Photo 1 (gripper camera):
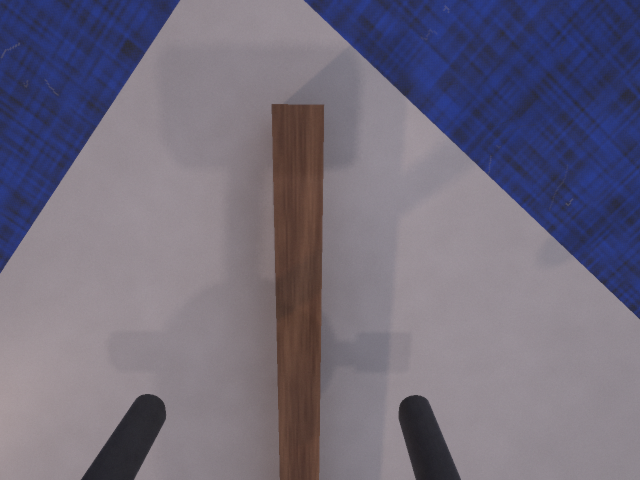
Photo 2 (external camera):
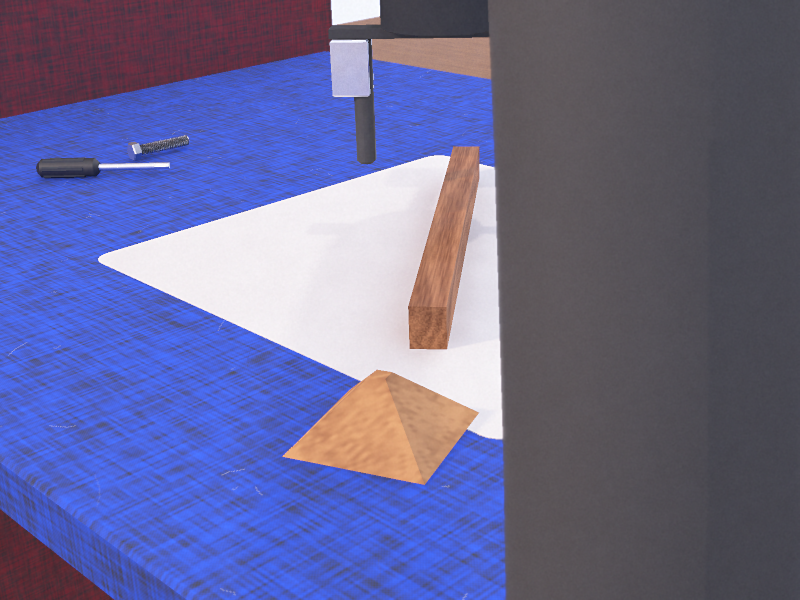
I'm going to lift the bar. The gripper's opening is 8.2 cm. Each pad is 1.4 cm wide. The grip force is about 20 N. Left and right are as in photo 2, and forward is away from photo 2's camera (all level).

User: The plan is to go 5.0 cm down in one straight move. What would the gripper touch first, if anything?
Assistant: The table
